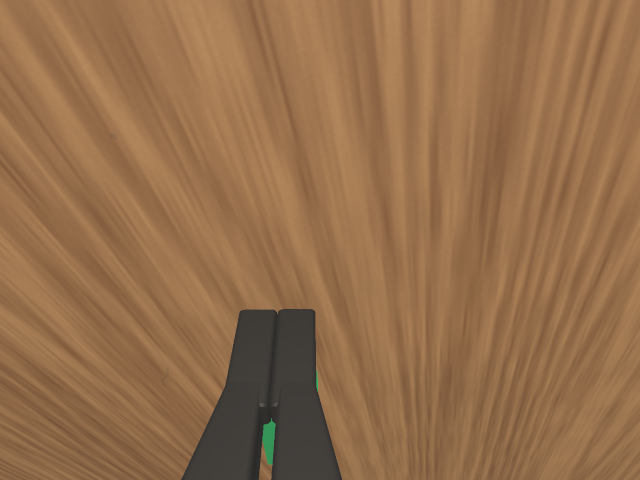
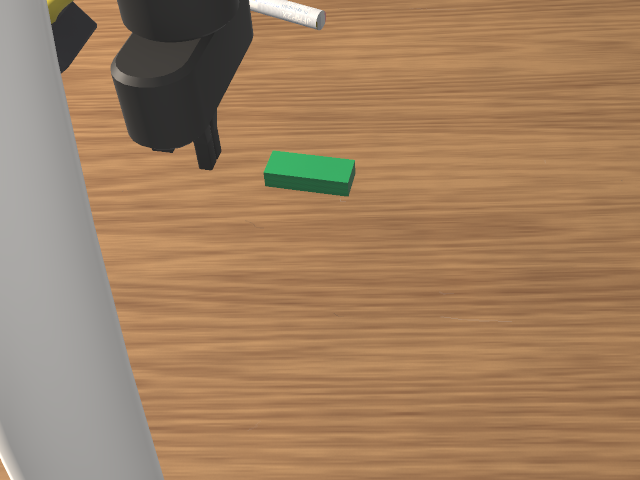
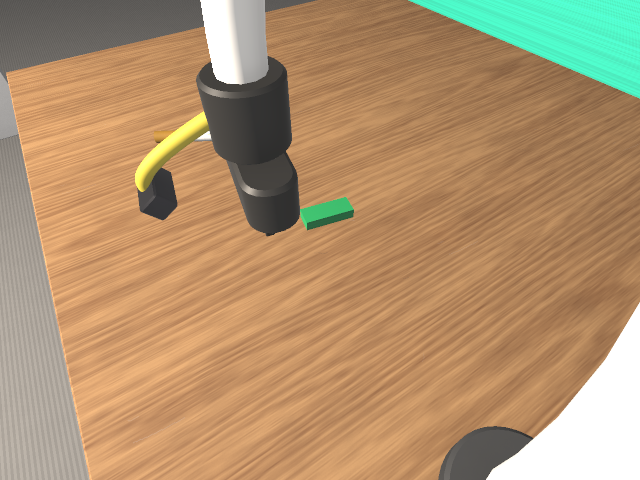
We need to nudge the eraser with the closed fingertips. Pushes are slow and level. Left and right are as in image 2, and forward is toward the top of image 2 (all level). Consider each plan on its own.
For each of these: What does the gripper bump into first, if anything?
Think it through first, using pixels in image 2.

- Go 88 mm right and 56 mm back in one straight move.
Path of the gripper's tip: (210, 159) to (342, 213)
Height above the table: 8 mm to 8 mm
After 39 mm, a finger hits the eraser at (267, 164).
Answer: The eraser

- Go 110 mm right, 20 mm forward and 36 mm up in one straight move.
Path of the gripper's tip: (210, 159) to (372, 90)
Height above the table: 8 mm to 44 mm
Nothing is in the way.
Answer: Nothing

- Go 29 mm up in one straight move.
Path of the gripper's tip: (210, 159) to (203, 125)
Height above the table: 8 mm to 37 mm
Nothing is in the way.
Answer: Nothing
